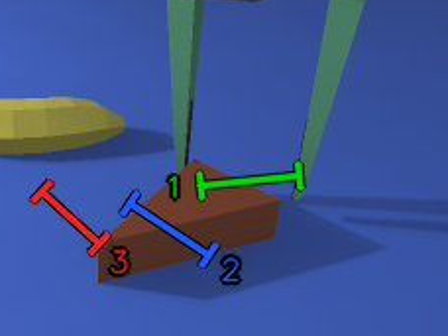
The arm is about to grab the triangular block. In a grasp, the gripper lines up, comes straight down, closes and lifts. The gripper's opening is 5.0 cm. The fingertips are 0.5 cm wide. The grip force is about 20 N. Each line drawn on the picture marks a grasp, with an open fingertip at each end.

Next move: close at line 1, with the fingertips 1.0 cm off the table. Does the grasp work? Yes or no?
No
